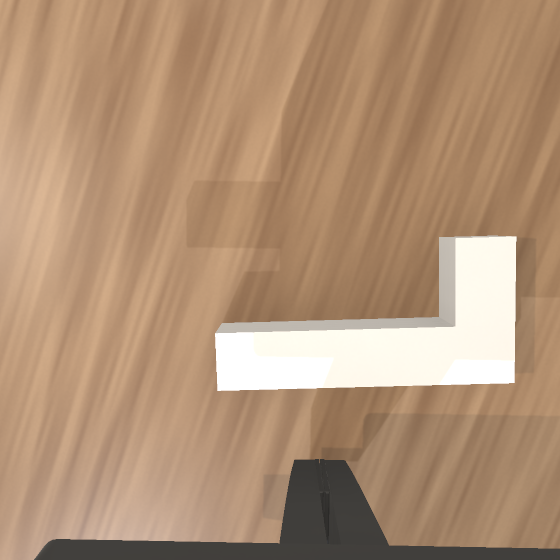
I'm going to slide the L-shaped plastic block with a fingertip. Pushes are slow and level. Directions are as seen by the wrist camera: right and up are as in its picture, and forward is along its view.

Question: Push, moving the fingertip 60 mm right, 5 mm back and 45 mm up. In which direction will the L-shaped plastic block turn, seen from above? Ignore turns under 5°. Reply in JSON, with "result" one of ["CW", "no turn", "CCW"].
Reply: {"result": "CCW"}
